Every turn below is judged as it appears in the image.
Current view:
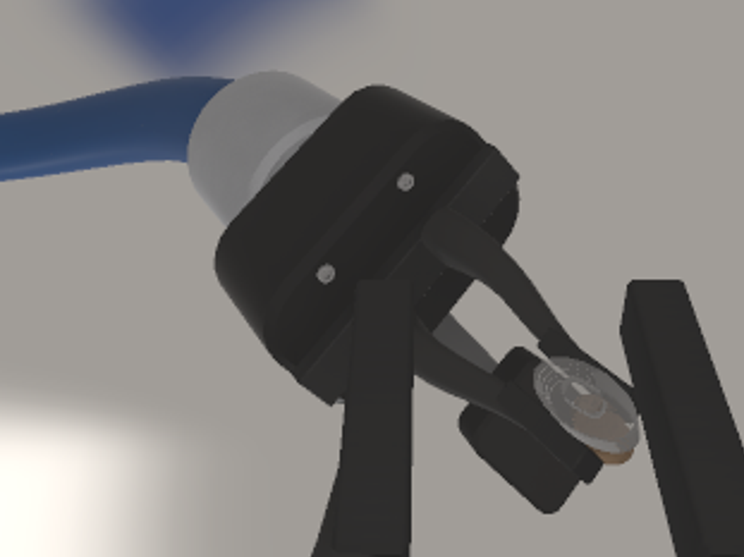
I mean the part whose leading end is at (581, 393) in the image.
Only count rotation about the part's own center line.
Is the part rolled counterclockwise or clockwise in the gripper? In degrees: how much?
counterclockwise, 11 degrees
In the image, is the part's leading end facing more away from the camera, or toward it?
toward
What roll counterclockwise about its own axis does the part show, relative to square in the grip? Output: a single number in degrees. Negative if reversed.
11
